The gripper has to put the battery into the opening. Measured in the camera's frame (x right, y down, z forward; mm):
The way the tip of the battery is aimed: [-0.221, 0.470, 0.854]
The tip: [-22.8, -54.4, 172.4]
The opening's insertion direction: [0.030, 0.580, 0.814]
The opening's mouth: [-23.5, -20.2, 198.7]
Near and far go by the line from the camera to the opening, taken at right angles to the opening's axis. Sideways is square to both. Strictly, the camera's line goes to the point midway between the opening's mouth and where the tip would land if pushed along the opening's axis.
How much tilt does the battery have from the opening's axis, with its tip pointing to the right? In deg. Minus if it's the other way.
-13
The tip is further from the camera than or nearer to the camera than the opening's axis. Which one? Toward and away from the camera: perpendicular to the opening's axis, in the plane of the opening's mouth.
Further
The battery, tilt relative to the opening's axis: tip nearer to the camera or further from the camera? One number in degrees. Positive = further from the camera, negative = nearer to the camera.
9
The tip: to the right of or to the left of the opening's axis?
Right
